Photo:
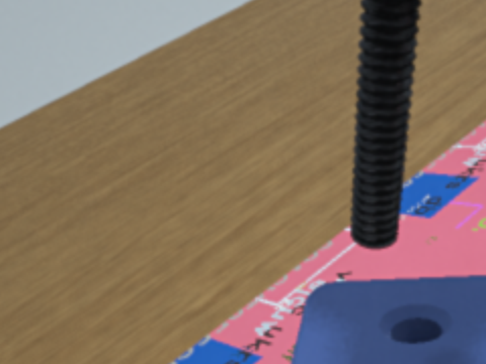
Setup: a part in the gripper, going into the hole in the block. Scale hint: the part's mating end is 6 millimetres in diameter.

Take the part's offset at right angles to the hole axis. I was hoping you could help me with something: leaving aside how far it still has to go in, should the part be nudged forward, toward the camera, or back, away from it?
forward
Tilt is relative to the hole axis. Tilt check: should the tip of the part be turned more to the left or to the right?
right
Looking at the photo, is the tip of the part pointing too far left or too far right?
It's pointing too far left.
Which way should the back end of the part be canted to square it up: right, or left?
It should be canted left.
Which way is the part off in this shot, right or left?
It's off to the left.
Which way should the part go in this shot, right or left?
It should go right.
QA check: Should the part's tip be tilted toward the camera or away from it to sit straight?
The tip should be tilted 10.9° toward the camera.
